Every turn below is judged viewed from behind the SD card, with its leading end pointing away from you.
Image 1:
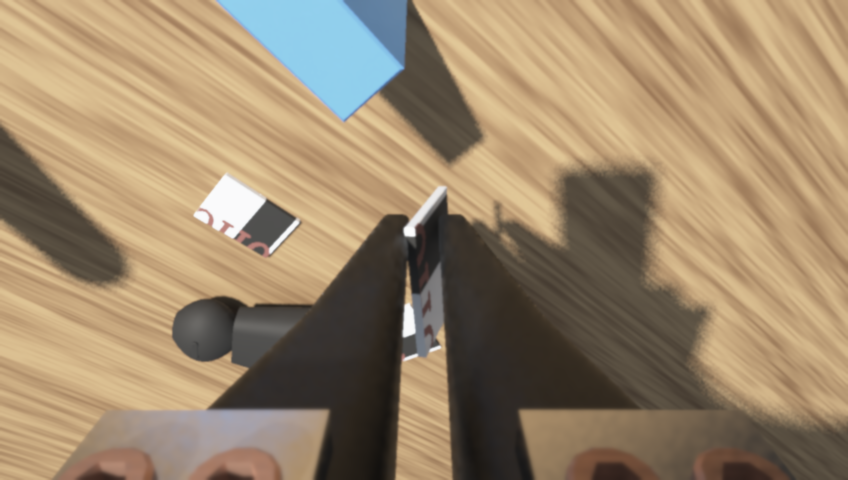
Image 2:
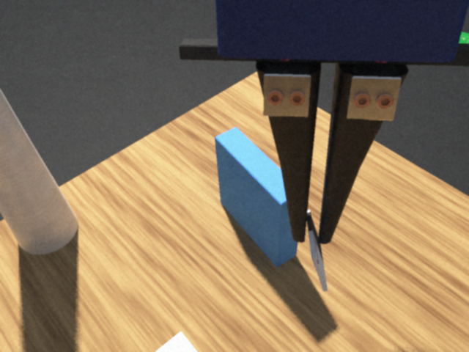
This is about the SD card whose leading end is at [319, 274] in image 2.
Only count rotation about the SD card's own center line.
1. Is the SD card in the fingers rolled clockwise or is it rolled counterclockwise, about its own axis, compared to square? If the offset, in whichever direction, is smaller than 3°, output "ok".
clockwise

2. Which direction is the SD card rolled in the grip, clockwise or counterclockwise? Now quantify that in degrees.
clockwise, 18°

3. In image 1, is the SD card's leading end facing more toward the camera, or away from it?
away

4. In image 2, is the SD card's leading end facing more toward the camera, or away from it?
toward
